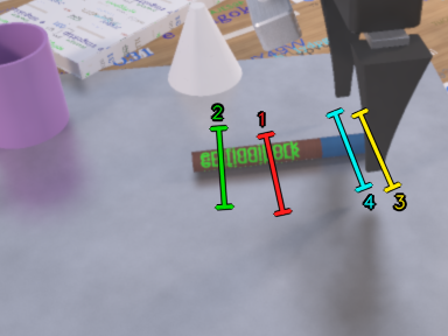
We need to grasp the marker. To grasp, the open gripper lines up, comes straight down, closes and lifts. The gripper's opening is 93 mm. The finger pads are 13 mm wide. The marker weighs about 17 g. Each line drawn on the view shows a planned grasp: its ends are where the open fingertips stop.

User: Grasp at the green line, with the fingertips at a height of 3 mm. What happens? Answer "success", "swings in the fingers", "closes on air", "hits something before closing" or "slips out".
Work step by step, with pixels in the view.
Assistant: Open fingertips: [218, 128] and [224, 207]
Way in: clear.
The fingers overlap it by 13 mm from their tips.
Width at the pads: 15 mm
Once gripped, the pads press on it head-on.
Weight: about 17 g
Center of mass: [283, 152], 49 mm horizontally from the middle of where it's gripped
The pads can hold that.
Answer: success
